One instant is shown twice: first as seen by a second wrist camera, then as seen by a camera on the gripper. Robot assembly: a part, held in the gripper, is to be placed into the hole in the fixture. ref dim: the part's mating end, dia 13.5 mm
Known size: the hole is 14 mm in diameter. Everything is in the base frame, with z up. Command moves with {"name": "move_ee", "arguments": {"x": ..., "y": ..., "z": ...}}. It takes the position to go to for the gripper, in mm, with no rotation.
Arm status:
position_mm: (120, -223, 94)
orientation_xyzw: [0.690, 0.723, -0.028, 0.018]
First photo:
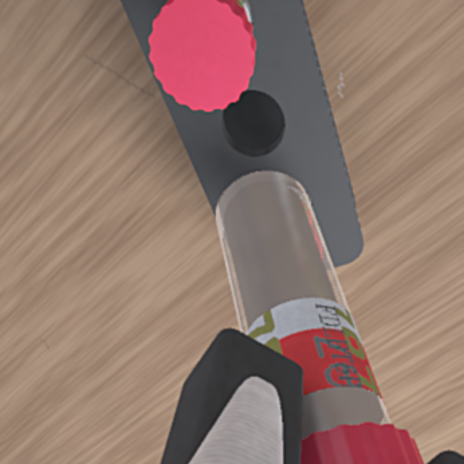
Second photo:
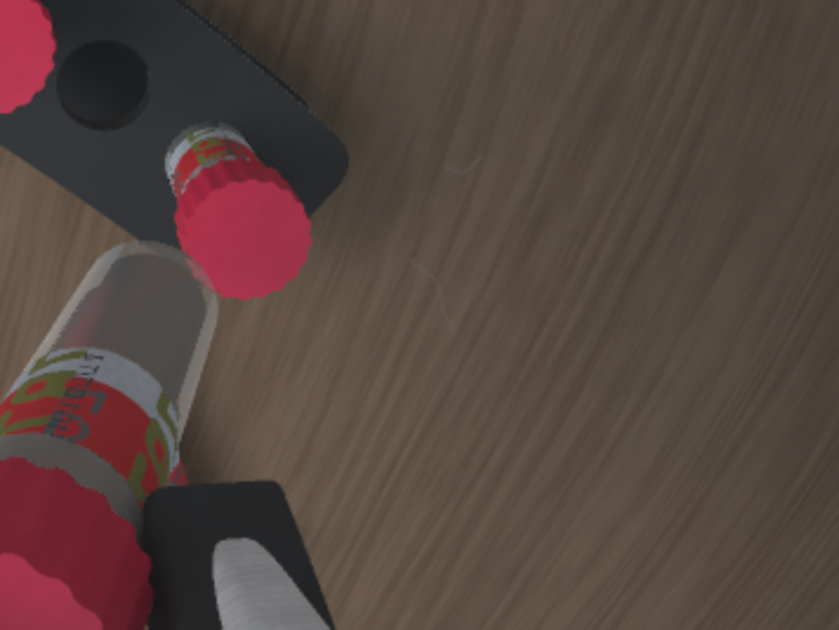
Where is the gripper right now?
(120, -223, 94)
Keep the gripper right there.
{"name": "move_ee", "arguments": {"x": 120, "y": -223, "z": 94}}
